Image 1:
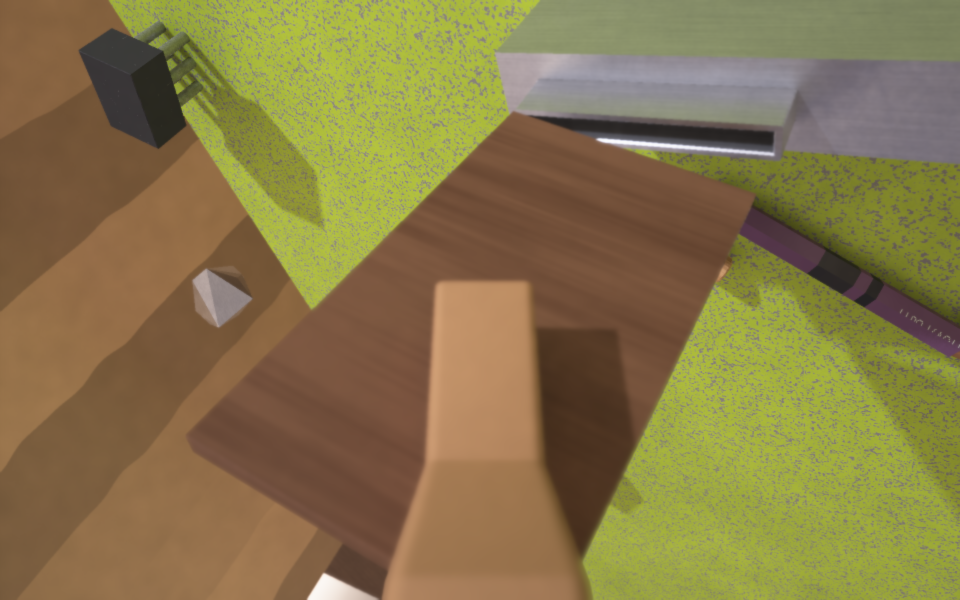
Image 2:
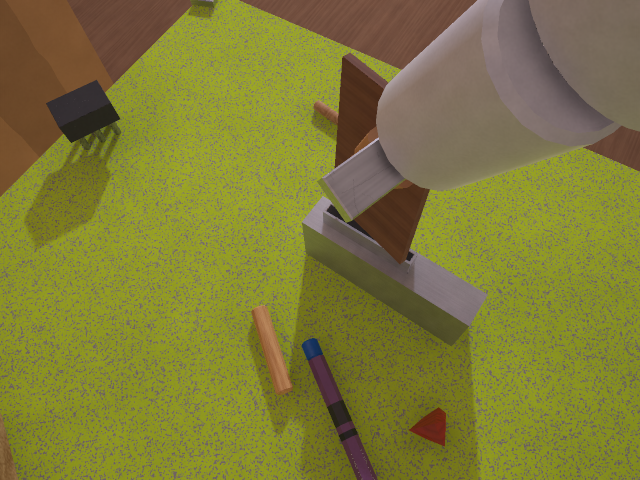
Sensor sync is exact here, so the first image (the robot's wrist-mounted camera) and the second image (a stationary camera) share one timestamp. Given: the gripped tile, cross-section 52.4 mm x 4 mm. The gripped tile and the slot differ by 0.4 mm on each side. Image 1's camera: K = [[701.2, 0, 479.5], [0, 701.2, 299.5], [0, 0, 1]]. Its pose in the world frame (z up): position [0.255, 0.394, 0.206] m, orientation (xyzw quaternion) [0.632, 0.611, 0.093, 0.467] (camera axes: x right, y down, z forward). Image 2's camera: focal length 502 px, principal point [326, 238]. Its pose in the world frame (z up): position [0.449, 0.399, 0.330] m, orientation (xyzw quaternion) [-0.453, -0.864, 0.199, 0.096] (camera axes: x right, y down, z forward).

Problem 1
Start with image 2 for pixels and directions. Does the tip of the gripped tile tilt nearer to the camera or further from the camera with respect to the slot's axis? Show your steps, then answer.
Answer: If it were straight, the gripped tile would be seen about 27° from end-on
It's seen about 33° from end-on
Its back end leans 33 - 27 = 6° further from the camera, so its tip points nearer to the camera
Final answer: Nearer
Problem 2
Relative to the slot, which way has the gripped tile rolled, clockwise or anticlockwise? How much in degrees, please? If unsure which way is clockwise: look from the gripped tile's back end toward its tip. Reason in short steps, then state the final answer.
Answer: Across its tip, its midline runs from [335, 197] to [402, 262]
Matched to the slot, that would run from [326, 204] to [410, 254]
So it's rolled about 15° clockwise
Final answer: Clockwise, 15°
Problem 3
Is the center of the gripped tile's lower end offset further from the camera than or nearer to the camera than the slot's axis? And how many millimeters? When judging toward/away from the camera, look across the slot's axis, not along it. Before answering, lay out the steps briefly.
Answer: Image 2: tip at [367, 228], slot at [369, 231]
Image 1: tip at [626, 157], slot at [637, 133]
Let g be the gap along the axis, d the offset away from image 2's camera, and s the offset to the right in image 2
s ≈ -1.0 mm
In image 2 it looks 1.7 mm out along the axis: 0.45 g + 0.9 d = 1.7
In image 1 it looks 5.2 mm out along the axis: 0.63 g - 0.44 d - 0.64 s = 5.2
Solving: g = 6.3 mm, d = -1.3 mm
Final answer: Nearer, 1.3 mm
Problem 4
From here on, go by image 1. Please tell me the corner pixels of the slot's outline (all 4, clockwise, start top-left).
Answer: [521, 115], [774, 132], [772, 153], [525, 134]
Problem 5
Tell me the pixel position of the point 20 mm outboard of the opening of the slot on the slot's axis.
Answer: [603, 193]
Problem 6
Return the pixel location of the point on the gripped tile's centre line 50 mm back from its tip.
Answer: [512, 312]
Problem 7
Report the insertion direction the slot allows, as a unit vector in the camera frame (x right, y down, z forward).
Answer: [0.45, -0.70, 0.55]
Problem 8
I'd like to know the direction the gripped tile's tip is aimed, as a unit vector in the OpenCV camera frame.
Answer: [0.49, -0.62, 0.61]
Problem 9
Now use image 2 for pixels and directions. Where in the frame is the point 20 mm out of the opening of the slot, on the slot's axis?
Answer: [371, 214]
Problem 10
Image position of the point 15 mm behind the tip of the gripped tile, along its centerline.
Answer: [370, 212]
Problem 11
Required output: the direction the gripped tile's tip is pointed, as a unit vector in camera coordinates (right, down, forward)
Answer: [-0.03, 0.52, 0.86]
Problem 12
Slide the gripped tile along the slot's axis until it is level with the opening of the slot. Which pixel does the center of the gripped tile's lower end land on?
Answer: [367, 233]
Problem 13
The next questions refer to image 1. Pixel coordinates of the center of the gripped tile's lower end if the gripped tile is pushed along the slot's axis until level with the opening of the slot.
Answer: [636, 139]
